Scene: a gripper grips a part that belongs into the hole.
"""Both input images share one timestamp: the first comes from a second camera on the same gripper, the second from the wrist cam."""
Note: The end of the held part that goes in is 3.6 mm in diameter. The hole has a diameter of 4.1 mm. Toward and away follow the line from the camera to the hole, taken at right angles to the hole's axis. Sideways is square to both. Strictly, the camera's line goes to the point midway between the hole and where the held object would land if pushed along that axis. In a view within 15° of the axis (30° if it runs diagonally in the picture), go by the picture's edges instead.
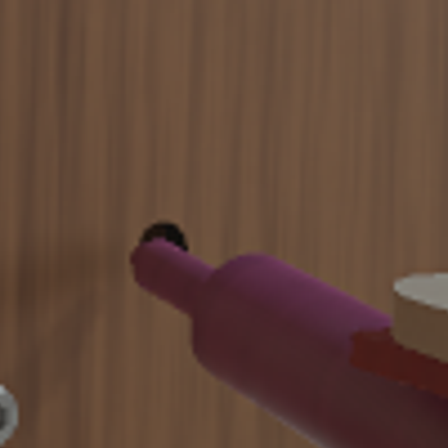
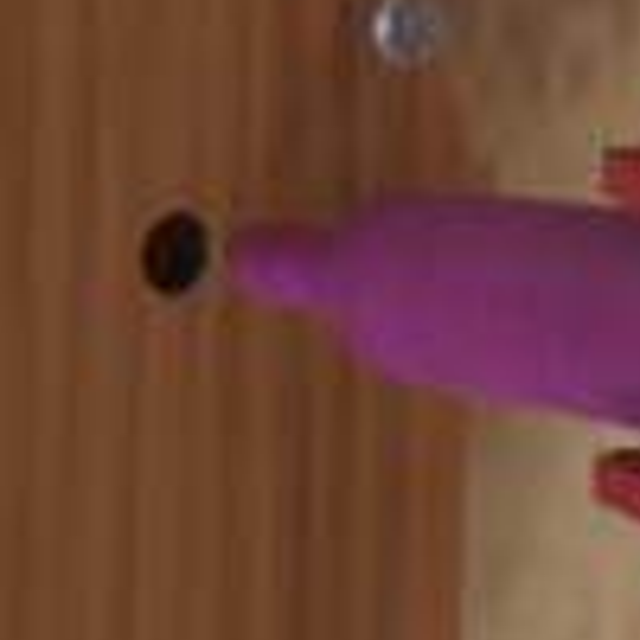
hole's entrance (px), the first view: [162, 251]
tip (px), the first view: [140, 256]
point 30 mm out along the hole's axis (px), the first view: [431, 339]
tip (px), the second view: [236, 254]
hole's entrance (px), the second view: [175, 253]
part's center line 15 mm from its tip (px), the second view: [433, 285]
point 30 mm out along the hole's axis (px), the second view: [603, 415]
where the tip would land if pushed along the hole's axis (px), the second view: [218, 247]
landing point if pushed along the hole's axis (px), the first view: [129, 253]
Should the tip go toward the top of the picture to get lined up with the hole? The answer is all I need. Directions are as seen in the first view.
yes
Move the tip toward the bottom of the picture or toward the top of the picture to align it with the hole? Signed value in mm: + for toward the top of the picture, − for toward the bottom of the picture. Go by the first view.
1
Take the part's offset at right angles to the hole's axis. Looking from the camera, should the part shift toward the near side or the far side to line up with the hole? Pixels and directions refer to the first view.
Far side
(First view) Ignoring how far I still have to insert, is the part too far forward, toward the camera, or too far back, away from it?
It's too far forward.
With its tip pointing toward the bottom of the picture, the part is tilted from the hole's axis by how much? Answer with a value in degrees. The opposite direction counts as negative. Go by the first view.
-7
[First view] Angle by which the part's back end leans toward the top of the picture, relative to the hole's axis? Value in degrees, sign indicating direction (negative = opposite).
-7
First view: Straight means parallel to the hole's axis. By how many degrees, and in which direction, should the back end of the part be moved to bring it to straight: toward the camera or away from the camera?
3°, toward the camera
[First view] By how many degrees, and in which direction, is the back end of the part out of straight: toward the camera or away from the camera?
3°, away from the camera
